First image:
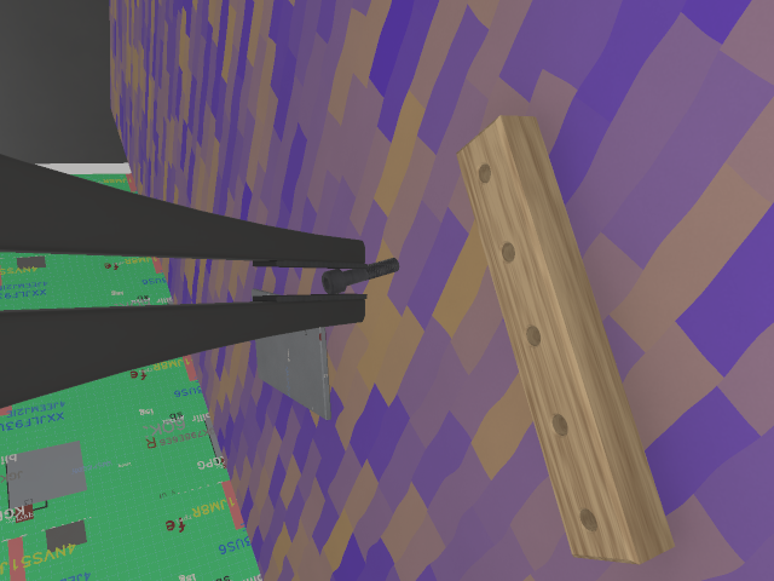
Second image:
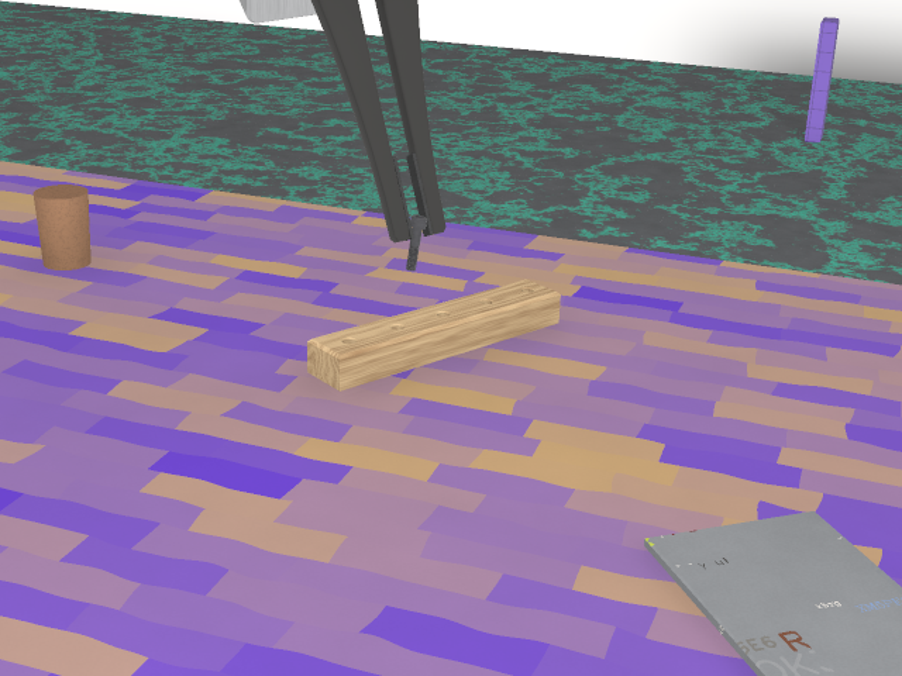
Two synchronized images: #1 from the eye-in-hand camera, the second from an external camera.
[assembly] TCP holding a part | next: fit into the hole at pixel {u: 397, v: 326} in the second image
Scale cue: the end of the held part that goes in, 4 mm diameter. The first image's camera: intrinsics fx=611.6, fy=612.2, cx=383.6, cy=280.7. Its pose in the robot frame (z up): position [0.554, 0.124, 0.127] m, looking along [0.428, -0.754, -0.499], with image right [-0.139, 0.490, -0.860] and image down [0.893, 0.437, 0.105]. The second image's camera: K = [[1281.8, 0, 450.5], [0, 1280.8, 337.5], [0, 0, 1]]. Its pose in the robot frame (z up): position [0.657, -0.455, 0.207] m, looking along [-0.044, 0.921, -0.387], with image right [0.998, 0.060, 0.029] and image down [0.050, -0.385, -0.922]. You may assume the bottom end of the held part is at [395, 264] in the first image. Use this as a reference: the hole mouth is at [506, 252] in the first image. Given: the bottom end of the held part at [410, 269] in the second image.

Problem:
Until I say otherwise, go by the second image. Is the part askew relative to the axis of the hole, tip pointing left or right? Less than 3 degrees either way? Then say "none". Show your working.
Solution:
Tip at [410, 269]
20 mm back along its center line: [418, 218]
If it were straight, that would be at [411, 219]
The difference has a component of 7.4 px right
At about 2.68 px/mm, that's 7.4 / 2.68 = 2.8 mm
Its rear end leans asin(2.8 / 20) = 8° that way, so its tip points left
Answer: Left

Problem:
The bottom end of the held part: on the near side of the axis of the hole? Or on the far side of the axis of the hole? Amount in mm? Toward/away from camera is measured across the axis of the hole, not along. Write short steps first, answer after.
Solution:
The second image: tip at [410, 269], hole at [397, 326]
The first image: tip at [395, 264], hole at [506, 252]
Let g be the gap along the axis, d the offset away from the second image's camera, and s the offset to the right in the second image
s ≈ 4.8 mm
In the second image it looks 21.8 mm out along the axis: 0.92 g + 0.38 d = 21.8
In the first image it looks 29.3 mm out along the axis: 0.75 g - 0.61 d + 0.26 s = 29.3
Solving: g = 28.3 mm, d = -11.2 mm
Answer: Near side, 11.2 mm
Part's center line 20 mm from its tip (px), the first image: [329, 283]
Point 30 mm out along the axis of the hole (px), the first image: [414, 262]
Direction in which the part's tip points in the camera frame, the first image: [0.84, -0.25, 0.48]
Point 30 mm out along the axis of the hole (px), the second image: [398, 255]
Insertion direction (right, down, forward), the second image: [-0.03, 0.92, 0.39]
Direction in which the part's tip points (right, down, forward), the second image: [-0.16, 0.93, 0.33]
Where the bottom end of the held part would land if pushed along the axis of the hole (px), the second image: [409, 338]
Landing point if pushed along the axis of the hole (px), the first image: [478, 255]

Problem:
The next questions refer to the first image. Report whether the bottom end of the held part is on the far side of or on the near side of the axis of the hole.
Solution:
Far side

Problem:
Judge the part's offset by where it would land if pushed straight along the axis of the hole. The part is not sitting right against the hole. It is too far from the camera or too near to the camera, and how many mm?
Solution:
Too far from the camera, by 12.3 mm.
